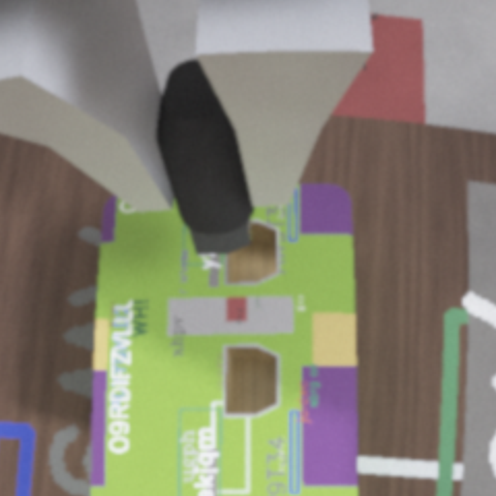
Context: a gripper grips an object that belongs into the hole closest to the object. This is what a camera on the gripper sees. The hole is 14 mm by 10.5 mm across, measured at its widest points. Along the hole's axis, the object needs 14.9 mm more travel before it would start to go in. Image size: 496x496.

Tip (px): (224, 224)
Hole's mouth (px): (252, 251)
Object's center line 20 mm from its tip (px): (212, 163)
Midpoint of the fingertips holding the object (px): (213, 176)
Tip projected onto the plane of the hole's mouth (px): (232, 251)
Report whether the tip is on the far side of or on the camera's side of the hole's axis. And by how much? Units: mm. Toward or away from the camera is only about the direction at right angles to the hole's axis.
1 mm to the far side
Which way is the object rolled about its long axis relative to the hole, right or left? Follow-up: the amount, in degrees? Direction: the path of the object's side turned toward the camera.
0°
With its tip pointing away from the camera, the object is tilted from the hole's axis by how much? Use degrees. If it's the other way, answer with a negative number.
-8
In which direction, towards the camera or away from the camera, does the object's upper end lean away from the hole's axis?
Away
